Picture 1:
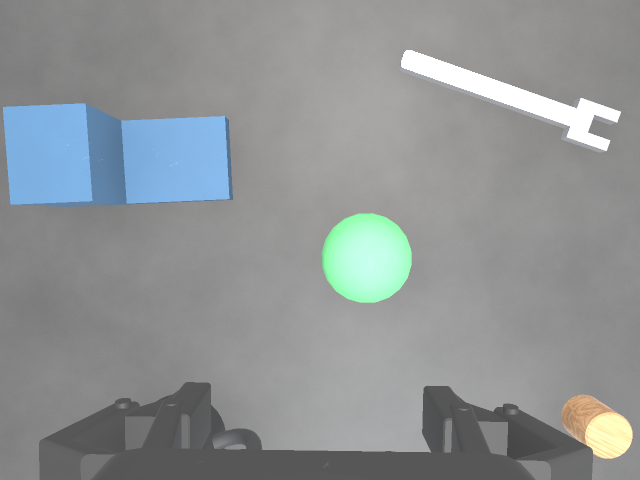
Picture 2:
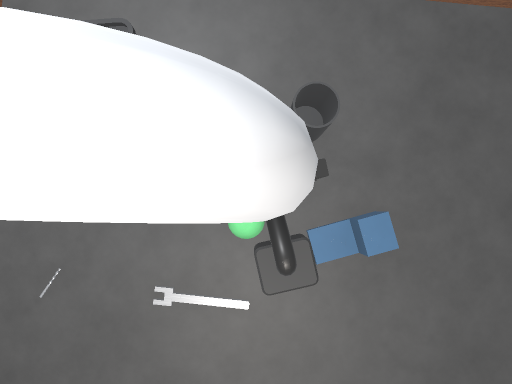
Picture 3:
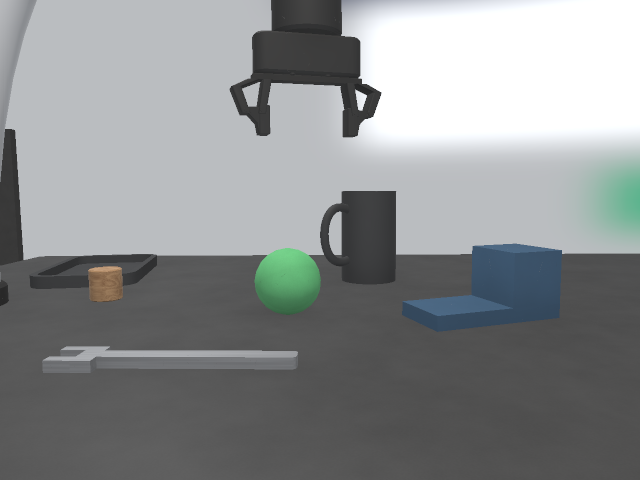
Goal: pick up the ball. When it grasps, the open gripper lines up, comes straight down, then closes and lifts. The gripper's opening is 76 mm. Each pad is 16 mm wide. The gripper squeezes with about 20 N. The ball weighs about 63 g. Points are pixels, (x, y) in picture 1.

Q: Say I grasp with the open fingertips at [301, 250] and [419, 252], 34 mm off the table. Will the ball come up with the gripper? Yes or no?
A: Yes
